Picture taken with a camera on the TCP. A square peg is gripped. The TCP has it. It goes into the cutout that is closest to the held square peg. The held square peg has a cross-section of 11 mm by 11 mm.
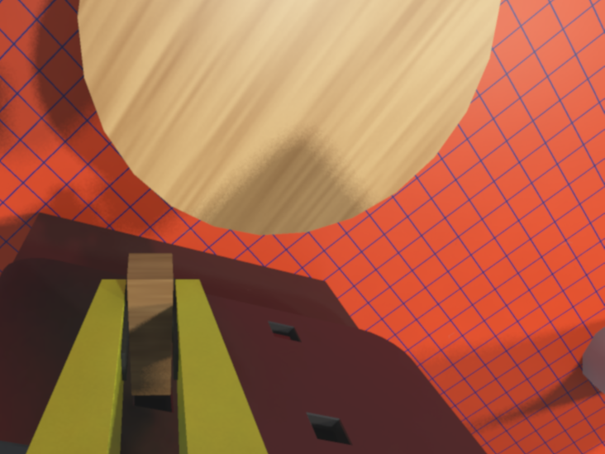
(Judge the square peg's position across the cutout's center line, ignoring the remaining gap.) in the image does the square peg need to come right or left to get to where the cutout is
right

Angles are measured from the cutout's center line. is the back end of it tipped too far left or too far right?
left

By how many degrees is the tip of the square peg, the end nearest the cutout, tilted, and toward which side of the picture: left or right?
12° to the right

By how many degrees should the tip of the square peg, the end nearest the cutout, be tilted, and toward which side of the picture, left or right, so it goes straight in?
12° to the left

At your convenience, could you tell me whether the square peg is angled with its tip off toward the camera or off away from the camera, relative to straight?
Away

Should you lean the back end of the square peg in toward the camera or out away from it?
away

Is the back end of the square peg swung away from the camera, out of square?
No
